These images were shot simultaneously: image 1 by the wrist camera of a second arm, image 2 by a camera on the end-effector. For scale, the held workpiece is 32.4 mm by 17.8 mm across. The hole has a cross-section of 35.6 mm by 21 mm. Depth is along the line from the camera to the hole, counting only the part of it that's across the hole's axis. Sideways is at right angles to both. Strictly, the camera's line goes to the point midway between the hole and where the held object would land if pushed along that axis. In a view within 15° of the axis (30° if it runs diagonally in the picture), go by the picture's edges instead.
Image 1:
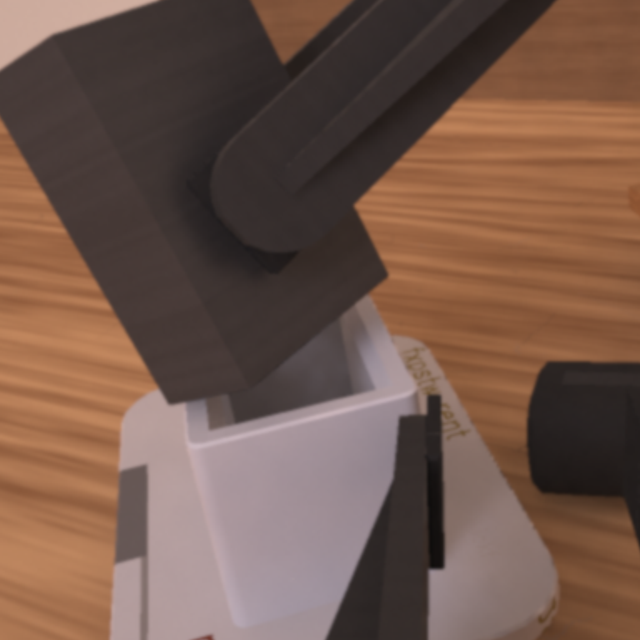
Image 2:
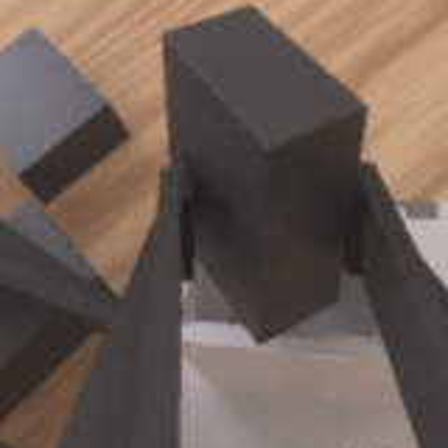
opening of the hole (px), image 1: (285, 345)
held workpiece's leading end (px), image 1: (285, 338)
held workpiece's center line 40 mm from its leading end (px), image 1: (147, 84)
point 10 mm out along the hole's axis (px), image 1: (272, 286)
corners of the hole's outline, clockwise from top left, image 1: (209, 315), (333, 287), (376, 382), (223, 420)
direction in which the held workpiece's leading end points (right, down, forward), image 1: [0.42, 0.88, 0.24]
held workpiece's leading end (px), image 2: (251, 261)
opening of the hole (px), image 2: (285, 272)
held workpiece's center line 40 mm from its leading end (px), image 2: (257, 107)
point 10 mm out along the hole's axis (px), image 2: (274, 250)
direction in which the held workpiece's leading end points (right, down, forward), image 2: [0.00, 0.80, 0.60]
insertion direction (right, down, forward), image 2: [0.27, 0.62, 0.74]
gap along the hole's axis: 4 mm
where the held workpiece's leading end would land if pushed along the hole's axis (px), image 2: (256, 270)
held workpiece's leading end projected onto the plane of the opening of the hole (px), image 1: (290, 363)
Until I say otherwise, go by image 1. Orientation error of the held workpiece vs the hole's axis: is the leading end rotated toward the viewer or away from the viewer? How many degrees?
toward, 12°
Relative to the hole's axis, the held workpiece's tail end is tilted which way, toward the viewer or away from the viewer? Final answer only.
away
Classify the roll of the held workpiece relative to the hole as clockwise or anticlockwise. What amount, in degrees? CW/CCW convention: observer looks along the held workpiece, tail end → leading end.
clockwise, 47°
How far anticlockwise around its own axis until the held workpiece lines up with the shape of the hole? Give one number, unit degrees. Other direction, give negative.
47
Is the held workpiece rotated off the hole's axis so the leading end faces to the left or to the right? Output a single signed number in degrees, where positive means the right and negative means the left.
16
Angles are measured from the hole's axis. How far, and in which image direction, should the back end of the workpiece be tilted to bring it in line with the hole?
16° to the right
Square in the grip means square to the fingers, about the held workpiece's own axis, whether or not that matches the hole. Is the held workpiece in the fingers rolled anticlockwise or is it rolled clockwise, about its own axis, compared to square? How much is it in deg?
anticlockwise, 28°
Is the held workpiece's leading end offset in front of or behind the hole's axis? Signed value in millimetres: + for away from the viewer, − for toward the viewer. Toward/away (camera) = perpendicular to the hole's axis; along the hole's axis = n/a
-6
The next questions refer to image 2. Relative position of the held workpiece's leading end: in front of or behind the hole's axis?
behind
